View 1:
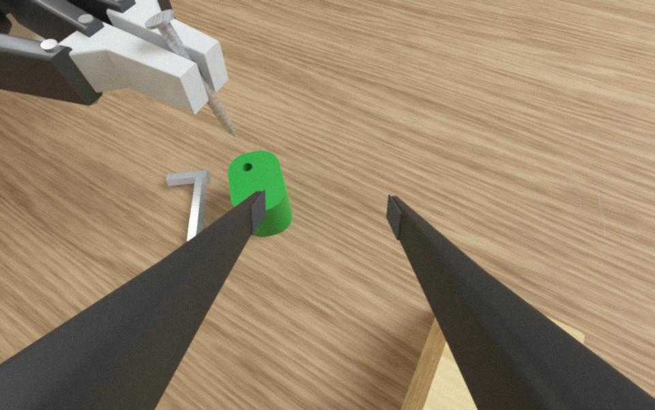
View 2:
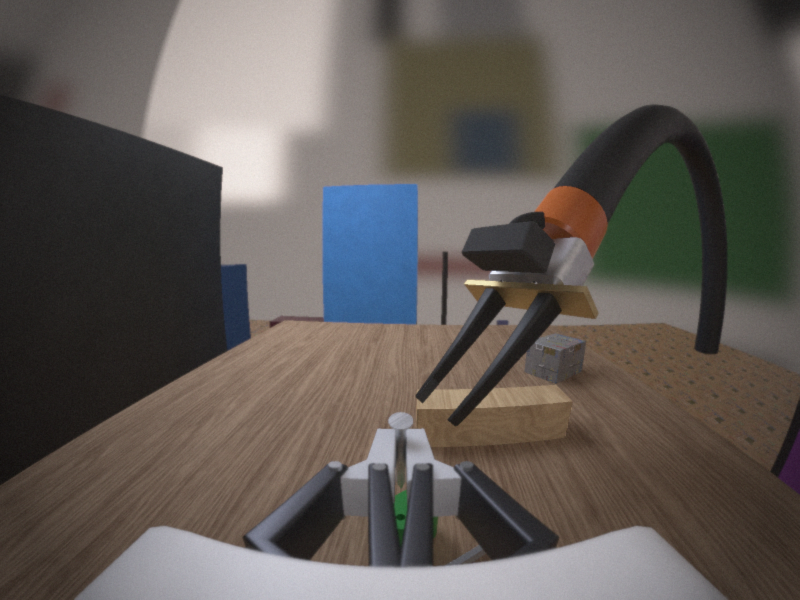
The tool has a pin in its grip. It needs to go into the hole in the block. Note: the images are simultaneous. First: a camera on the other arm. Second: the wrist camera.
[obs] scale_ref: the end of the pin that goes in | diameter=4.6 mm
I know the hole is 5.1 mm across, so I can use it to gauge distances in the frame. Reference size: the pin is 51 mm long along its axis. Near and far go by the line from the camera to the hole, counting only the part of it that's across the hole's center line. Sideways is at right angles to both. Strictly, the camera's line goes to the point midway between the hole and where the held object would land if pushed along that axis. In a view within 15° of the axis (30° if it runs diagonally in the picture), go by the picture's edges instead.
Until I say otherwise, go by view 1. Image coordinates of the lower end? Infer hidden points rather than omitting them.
[235, 136]

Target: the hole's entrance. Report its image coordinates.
[247, 167]

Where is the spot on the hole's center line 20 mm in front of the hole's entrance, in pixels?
[235, 140]

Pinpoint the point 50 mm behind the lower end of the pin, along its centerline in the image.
[160, 20]

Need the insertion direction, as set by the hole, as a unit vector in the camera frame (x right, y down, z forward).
[0.04, 0.50, 0.87]

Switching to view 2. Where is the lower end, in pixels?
[400, 488]

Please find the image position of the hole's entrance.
[400, 517]

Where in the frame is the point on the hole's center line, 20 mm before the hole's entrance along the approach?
[400, 492]

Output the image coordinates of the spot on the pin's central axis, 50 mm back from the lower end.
[400, 422]

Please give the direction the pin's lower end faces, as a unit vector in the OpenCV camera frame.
[0.00, 0.93, 0.36]

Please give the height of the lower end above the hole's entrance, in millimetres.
22 mm

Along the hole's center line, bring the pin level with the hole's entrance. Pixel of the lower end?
[400, 516]

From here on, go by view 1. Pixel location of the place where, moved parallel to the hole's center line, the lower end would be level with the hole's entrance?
[248, 167]

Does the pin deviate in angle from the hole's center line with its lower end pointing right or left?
Right

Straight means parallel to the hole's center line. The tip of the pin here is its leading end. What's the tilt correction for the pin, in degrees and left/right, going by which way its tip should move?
8° left

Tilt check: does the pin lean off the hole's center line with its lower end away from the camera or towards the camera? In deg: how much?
Towards, 11°

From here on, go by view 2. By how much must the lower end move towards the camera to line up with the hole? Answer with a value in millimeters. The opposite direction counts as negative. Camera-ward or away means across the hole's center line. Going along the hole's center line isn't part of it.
1
